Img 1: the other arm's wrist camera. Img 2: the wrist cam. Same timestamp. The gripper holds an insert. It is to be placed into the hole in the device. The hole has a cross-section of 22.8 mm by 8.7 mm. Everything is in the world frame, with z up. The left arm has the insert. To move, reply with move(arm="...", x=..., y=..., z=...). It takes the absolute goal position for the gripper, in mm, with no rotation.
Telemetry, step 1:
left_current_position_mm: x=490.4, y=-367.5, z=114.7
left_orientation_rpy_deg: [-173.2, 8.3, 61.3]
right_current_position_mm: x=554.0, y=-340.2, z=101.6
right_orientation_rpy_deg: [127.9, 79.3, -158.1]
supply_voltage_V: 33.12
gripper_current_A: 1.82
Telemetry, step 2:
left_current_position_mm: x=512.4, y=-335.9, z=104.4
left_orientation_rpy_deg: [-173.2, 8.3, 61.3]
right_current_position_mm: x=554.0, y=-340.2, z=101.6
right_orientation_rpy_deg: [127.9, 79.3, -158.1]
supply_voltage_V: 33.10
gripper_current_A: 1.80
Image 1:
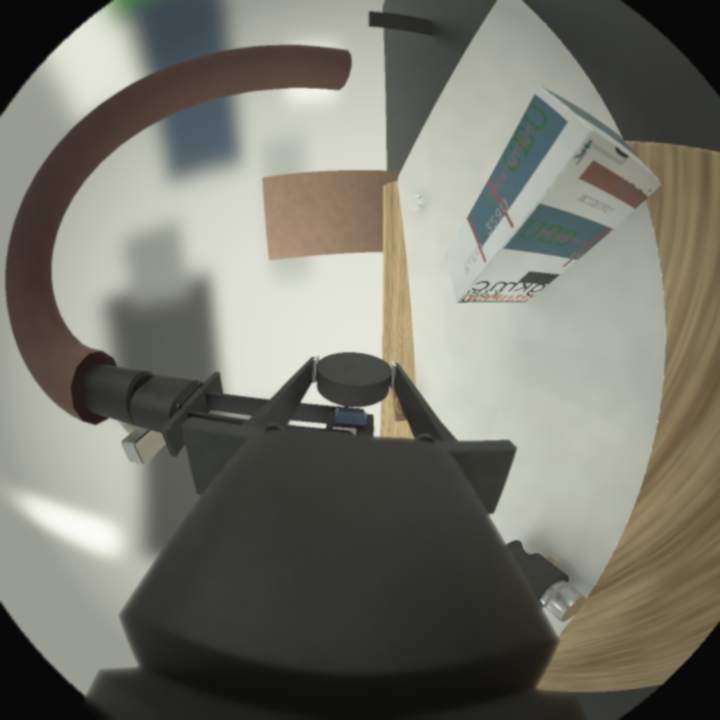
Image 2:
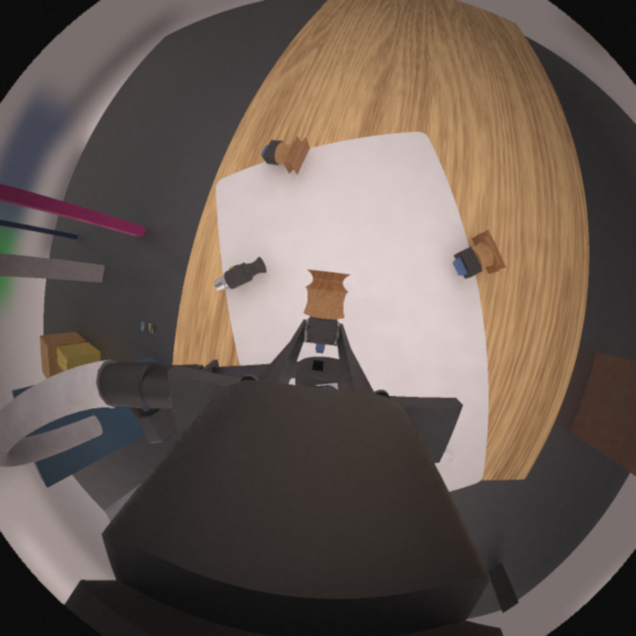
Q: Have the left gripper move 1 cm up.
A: move(arm="left", x=512.4, y=-335.9, z=114.4)
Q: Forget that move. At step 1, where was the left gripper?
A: x=490.4, y=-367.5, z=114.7
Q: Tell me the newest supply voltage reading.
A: 33.10 V
